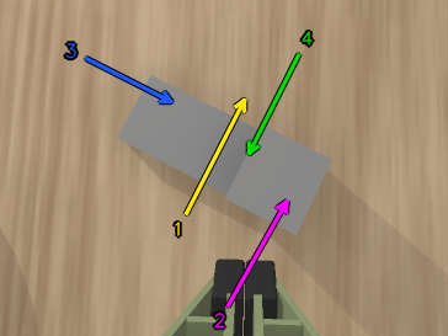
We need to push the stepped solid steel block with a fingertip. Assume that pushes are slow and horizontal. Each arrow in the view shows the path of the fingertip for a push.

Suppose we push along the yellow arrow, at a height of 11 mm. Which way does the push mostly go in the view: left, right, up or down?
up

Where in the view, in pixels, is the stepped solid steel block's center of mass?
(244, 162)

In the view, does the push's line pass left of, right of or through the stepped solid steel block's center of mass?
Left of it

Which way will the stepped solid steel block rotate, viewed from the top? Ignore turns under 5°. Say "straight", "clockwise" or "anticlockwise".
clockwise
